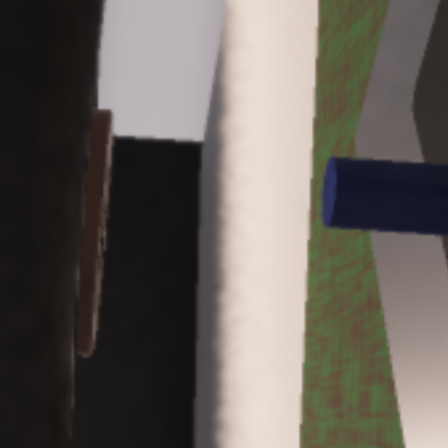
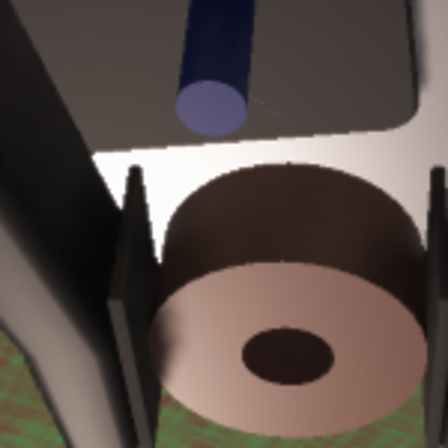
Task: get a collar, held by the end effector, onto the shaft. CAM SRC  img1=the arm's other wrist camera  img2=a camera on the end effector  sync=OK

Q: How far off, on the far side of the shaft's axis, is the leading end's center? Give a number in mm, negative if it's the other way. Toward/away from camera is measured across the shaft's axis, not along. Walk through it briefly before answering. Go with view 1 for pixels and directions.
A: View 1: leading end at x=102, y=233, shaft at x=328, y=192
View 2: leading end at x=294, y=257, shaft at x=211, y=109
Let g be the gap along the axis, d the offset away from view 1's camera, and s the offset downward in view 1
s ≈ 7.1 mm
In view 1 it looks 26.7 mm out along the axis: 0.98 g + 0.18 d = 26.7
In view 2 it looks 15.5 mm out along the axis: 0.65 g + 0.65 d + 0.4 s = 15.5
Solving: g = 29.0 mm, d = -9.5 mm
Answer: -9.5
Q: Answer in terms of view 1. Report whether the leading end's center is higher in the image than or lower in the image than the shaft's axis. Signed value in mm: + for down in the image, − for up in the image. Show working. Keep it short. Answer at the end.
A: Leading end at x=102, y=233, shaft at x=328, y=192
Gap along the axis ≈ 29.0 mm
Pushed straight on, it lands at x=339, y=249
Its miss has a component of 56.7 px down in the image
Scale that way ≈ 7.94 px/mm
Offset = 56.7 / 7.94 = 7.1 mm
Answer: 7.1
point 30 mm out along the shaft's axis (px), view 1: x=100, y=176
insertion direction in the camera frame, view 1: [1.00, 0.07, -0.02]
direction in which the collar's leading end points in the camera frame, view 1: [1.00, 0.09, -0.03]
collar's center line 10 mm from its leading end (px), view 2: x=290, y=323
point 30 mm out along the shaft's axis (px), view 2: x=193, y=278
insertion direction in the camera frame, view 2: [-0.02, -0.78, 0.63]
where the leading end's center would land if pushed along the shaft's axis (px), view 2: x=300, y=94
